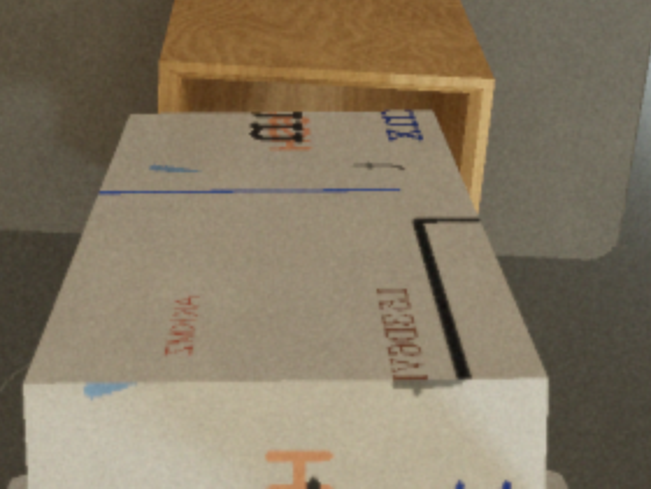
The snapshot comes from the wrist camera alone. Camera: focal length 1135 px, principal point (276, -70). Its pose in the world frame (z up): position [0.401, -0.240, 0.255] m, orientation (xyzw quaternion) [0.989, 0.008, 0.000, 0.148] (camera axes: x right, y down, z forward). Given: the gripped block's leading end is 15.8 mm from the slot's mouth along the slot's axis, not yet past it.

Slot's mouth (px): (316, 218)
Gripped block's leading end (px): (283, 254)
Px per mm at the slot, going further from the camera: 4.7
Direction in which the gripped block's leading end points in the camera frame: [0.00, -0.16, 0.99]
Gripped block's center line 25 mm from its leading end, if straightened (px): (283, 347)
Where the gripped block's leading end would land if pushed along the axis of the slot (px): (282, 207)

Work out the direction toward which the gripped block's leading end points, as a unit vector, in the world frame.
[0.00, -0.14, -0.99]

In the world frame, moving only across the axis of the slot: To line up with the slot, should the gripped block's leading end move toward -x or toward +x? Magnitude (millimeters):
6.3 mm +x

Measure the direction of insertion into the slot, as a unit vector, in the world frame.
[0.00, 0.00, -1.00]

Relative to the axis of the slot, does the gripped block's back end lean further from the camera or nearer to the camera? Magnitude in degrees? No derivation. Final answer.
7.8 deg nearer

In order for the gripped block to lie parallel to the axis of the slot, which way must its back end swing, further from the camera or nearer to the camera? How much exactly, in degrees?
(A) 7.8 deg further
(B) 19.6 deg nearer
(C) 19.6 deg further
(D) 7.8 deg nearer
A

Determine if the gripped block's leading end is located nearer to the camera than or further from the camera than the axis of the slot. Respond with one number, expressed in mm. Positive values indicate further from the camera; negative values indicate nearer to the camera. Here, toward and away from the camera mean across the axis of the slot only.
-2.6

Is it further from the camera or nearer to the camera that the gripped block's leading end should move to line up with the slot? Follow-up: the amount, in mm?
2.6 mm further

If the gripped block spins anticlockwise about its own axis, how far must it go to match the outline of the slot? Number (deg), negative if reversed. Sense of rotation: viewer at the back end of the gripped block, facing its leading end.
-3.9

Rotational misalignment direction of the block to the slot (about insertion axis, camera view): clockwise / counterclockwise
counterclockwise

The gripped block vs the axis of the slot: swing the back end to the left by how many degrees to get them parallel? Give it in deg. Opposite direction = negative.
0.4

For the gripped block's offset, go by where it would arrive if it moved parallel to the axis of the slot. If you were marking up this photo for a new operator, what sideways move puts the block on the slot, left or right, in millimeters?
Right, 6.2 mm

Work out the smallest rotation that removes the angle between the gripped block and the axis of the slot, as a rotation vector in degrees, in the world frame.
[8, 0, 0]
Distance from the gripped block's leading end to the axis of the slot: 6.7 mm
